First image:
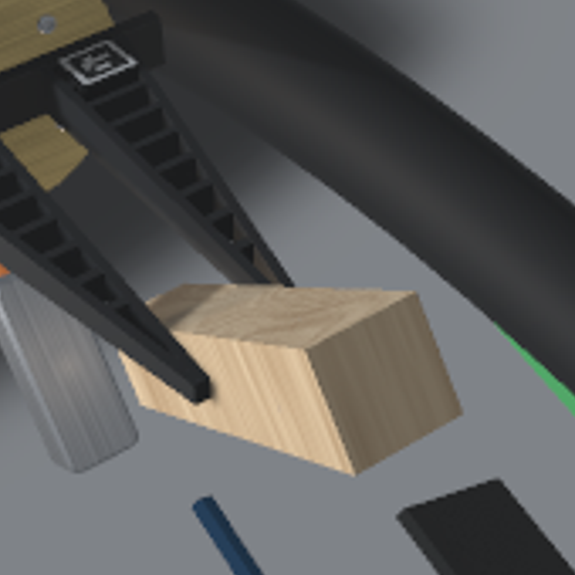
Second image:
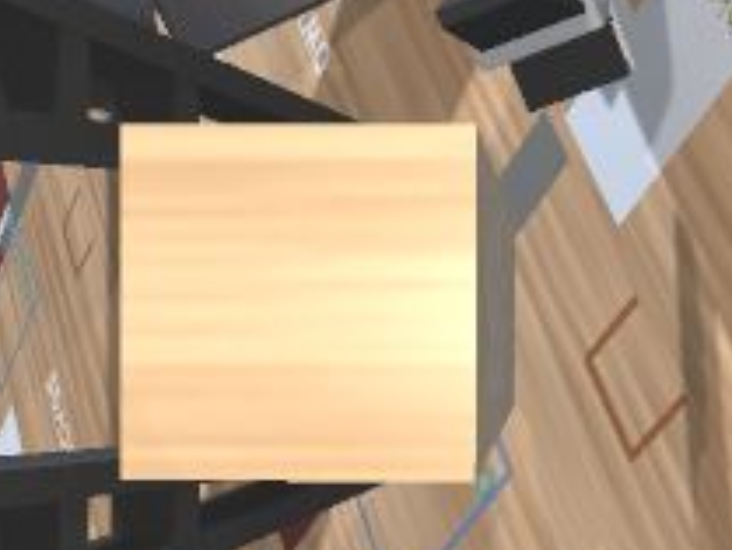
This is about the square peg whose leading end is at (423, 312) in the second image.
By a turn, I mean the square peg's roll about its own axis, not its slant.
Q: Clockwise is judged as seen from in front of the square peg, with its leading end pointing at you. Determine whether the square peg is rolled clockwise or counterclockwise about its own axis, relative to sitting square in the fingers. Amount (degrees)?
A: 0°

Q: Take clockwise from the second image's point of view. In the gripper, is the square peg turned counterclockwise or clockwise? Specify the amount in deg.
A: 0°

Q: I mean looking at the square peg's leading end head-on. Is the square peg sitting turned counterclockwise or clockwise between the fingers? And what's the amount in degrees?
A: 0°
